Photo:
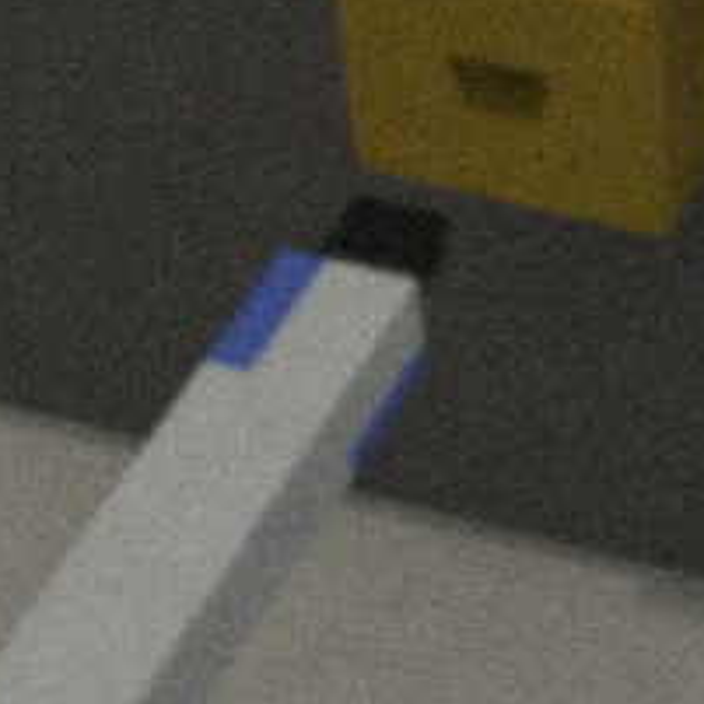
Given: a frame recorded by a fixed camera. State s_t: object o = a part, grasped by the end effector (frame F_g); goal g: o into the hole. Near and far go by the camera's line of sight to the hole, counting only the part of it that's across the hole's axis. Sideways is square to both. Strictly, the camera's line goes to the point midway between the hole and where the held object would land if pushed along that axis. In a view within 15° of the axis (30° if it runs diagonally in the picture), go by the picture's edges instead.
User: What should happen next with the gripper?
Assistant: It's lined up and straight, so slide it straight in.
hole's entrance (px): [499, 92]
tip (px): [408, 227]
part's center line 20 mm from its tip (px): [176, 571]
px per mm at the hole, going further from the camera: 16.9
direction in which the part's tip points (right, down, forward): [0.32, -0.59, 0.74]
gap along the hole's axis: 9 mm
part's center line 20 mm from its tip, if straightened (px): [176, 571]
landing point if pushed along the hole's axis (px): [499, 92]
